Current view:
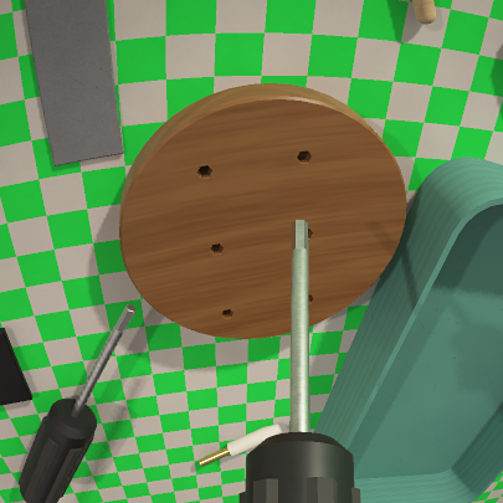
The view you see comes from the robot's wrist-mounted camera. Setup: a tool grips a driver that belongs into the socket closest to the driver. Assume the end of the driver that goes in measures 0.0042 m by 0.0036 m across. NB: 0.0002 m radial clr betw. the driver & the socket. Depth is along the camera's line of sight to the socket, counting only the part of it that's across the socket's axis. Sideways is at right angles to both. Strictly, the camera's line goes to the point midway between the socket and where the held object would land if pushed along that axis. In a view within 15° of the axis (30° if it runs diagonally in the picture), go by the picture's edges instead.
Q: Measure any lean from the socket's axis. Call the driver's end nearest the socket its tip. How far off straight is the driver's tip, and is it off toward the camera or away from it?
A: 9°, toward the camera
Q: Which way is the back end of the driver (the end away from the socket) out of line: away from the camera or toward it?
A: Away from the camera
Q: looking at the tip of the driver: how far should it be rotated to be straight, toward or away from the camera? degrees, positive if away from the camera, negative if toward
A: +9°
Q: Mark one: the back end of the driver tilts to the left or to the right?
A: left
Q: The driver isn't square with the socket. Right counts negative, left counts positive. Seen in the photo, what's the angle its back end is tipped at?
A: 18°
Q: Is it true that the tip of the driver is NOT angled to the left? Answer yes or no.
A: yes
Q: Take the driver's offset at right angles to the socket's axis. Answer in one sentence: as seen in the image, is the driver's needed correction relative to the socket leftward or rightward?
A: Its needed correction is rightward.
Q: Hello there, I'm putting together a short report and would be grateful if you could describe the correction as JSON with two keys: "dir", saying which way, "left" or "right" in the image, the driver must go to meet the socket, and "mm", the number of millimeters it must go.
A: {"dir": "right", "mm": 9.3}
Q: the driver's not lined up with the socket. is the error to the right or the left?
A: to the left
